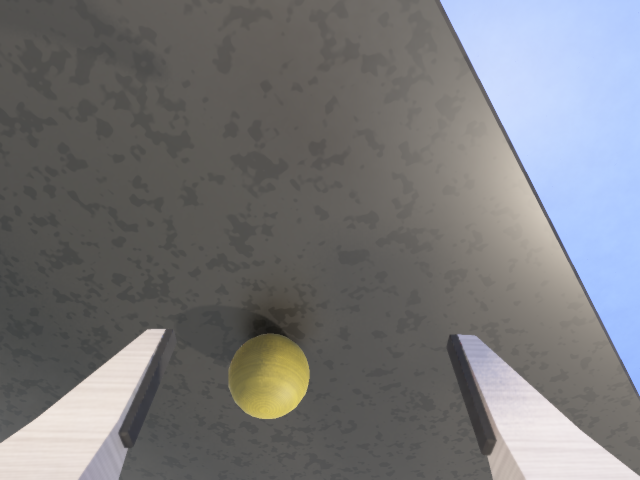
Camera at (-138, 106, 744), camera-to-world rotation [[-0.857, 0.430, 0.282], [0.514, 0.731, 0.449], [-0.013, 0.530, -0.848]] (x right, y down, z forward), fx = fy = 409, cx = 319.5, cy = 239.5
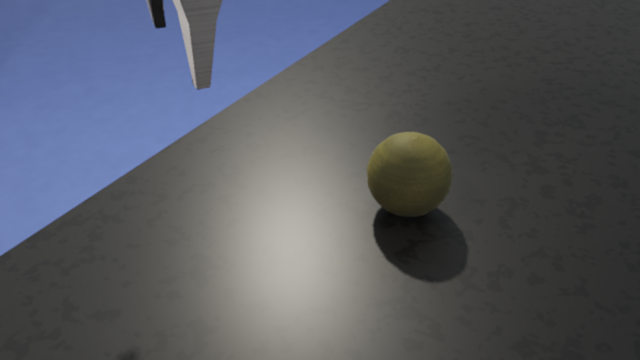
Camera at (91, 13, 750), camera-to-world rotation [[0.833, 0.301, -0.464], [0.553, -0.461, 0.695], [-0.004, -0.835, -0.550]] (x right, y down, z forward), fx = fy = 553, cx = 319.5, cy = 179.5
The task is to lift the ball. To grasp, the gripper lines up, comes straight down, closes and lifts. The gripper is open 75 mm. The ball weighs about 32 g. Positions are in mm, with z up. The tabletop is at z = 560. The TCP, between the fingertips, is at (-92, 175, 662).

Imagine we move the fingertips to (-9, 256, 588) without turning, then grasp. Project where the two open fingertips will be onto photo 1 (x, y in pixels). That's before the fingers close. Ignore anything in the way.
(200, 382) and (330, 385)

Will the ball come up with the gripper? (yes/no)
yes

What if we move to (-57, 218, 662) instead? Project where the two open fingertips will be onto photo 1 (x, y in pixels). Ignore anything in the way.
(182, 449) and (398, 454)

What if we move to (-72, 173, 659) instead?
(122, 347) and (376, 351)

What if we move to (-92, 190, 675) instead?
(199, 406) and (481, 412)
